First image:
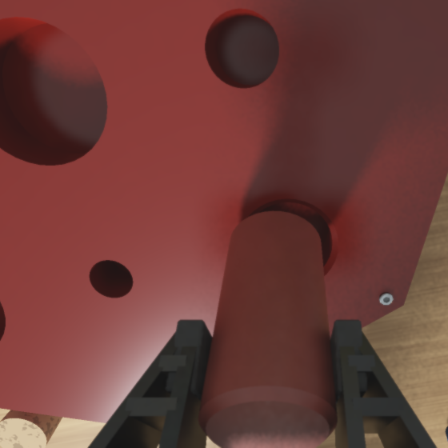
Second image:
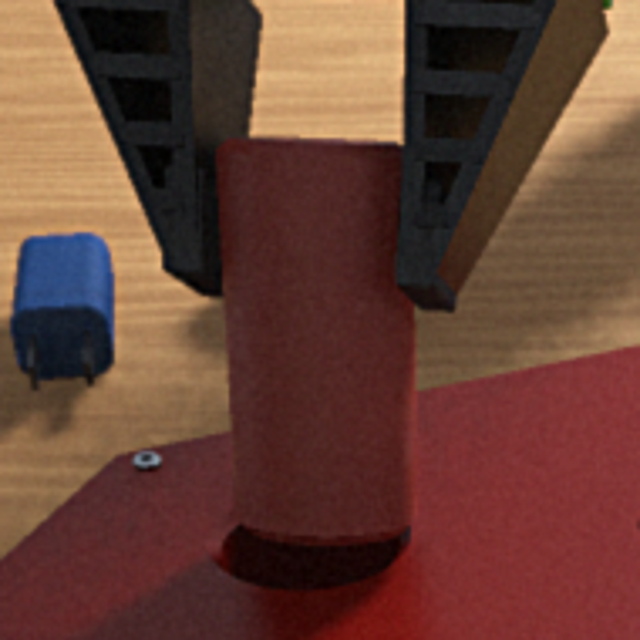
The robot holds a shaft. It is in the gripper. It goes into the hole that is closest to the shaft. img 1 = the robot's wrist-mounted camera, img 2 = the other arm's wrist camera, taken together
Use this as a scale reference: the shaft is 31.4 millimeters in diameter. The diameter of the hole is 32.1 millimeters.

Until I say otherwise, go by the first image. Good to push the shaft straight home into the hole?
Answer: No. Swing the shaft's back end 2° to the left and 17° nearer to the camera, pivoting on its tip. Shift the shaft 4.5 mm to the right and 2.8 mm further from the camera. Then push it straight in.

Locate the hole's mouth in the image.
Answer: (288, 246)

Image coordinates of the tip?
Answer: (275, 243)

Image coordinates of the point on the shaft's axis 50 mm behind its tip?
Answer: (270, 380)

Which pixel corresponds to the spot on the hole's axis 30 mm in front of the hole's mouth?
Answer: (286, 291)

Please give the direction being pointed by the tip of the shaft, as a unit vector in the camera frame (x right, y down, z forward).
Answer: [-0.01, -0.60, 0.80]

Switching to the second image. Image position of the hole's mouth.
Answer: (310, 536)

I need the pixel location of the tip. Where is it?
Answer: (327, 526)

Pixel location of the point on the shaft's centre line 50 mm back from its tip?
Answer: (317, 220)

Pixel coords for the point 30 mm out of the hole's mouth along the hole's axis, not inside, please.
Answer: (292, 377)

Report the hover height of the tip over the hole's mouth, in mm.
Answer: 4.1 mm

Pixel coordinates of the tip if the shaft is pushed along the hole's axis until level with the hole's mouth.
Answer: (329, 547)

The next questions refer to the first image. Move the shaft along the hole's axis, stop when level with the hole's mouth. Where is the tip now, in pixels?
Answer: (276, 238)

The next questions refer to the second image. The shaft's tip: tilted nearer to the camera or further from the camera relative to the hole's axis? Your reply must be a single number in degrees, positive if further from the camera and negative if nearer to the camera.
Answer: -16

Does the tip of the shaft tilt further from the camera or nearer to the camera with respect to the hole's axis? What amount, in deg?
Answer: nearer, 16°
